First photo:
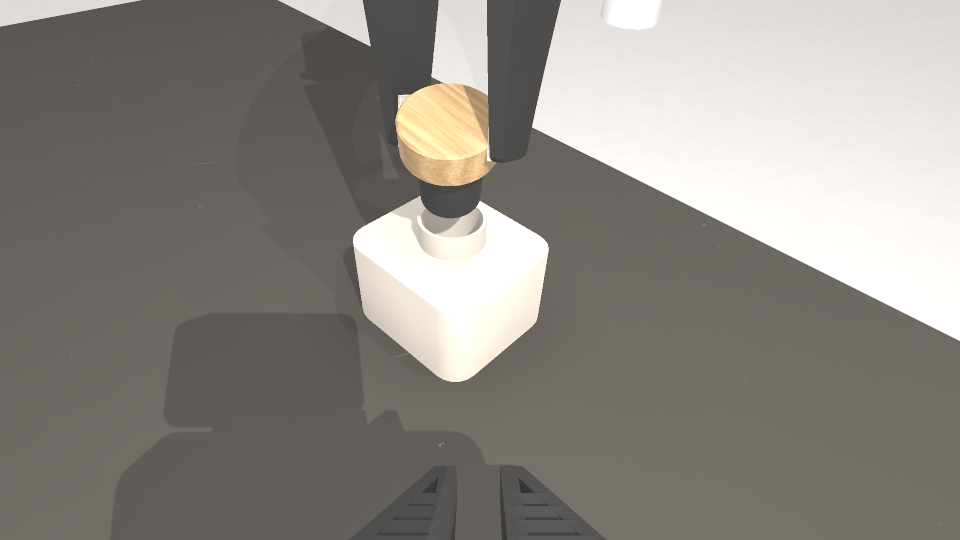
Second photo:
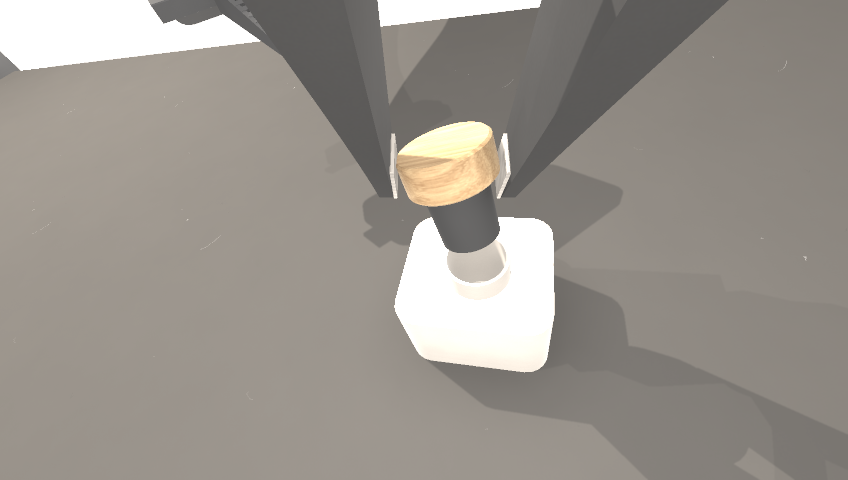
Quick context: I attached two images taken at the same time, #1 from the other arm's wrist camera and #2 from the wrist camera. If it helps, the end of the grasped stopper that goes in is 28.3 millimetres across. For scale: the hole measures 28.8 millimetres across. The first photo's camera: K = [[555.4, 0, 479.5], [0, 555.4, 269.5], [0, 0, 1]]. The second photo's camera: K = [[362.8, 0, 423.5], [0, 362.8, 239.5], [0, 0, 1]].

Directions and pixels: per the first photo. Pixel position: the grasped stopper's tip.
(450, 193)

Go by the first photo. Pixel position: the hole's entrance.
(452, 217)

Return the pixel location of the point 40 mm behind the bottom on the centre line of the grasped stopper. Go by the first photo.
(449, 127)

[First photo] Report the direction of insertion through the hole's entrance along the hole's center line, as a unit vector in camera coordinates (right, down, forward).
[-0.04, 0.73, 0.68]

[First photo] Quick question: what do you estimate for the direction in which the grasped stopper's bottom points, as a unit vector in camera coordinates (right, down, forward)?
[-0.03, 0.51, 0.86]

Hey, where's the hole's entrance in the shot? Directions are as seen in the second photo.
(476, 257)

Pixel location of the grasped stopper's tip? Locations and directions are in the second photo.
(470, 233)

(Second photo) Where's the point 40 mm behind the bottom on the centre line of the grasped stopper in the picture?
(445, 155)

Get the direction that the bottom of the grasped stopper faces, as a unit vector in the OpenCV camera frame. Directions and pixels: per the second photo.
[0.33, 0.77, 0.55]

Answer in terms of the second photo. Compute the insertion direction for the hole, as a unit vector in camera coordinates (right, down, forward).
[0.20, 0.62, 0.76]

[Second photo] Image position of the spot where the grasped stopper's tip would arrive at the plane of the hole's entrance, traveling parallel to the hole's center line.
(474, 253)

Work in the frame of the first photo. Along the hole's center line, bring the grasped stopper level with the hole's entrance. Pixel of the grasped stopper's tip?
(450, 221)

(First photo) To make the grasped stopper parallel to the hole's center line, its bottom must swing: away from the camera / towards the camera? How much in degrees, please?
towards, 17 degrees

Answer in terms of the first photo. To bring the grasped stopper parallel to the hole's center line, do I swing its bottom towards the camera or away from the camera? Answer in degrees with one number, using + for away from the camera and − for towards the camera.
-17

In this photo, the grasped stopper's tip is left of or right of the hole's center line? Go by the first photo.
left

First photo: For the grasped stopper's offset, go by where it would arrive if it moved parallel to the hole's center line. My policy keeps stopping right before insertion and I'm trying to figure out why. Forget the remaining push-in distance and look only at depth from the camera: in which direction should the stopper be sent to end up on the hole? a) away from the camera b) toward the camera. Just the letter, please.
a

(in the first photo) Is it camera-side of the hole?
Yes.

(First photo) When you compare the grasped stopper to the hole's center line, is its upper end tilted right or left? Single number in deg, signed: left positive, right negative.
1

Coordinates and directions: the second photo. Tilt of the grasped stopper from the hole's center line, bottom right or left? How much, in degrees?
right, 8 degrees
